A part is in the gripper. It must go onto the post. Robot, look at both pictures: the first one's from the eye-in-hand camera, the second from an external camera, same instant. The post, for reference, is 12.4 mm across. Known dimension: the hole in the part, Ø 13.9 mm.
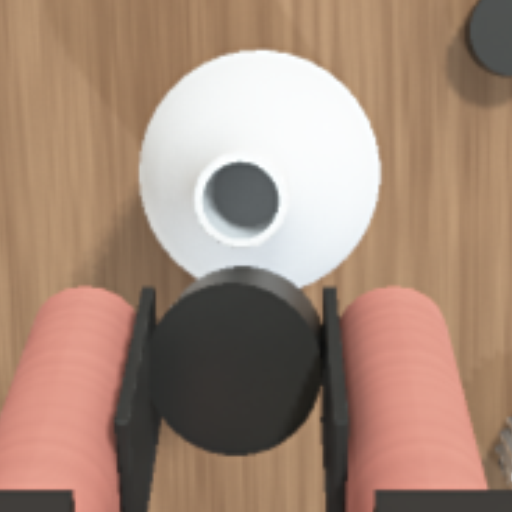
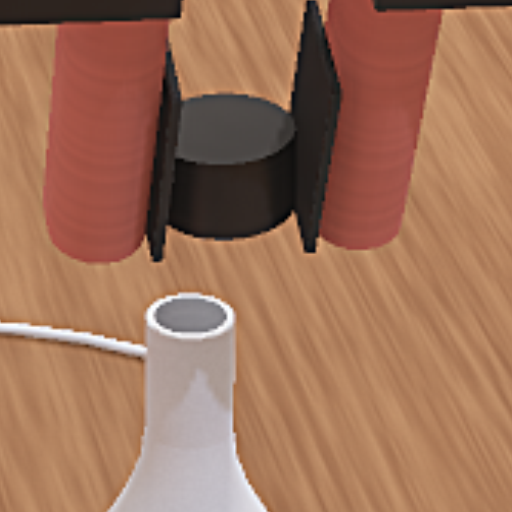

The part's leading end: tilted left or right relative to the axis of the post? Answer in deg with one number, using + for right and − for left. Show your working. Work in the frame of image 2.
Leading end at (225, 204)
10 mm back along its center line: (223, 138)
If it were straight, that would be at (226, 137)
The difference has a component of 3.0 px left
At about 7.73 px/mm, that's 3.0 / 7.73 = 0.4 mm
Its tail end leans asin(0.4 / 10) = 2° that way, so its leading end points right
So: 2
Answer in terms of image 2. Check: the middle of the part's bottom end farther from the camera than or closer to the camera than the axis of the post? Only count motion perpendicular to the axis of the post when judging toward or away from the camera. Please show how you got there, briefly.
Leading end at (225, 204), post at (190, 315)
Gap along the axis ≈ 25.2 mm
Pushed straight on, it lands at (222, 368)
Its miss has a component of 52.1 px closer to the camera
Scale that way ≈ 3.74 px/mm
Offset = 52.1 / 3.74 = 13.9 mm
So: closer
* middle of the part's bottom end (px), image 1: (244, 347)
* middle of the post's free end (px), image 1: (240, 200)
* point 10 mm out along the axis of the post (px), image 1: (236, 207)
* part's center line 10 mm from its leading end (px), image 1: (234, 367)
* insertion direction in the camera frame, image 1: [0.03, -0.20, 0.98]
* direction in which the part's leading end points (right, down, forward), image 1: [0.07, -0.23, 0.97]
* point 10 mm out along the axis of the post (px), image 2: (191, 252)
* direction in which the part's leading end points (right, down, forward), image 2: [0.00, 0.82, 0.57]
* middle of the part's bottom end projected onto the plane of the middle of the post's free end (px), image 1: (254, 311)
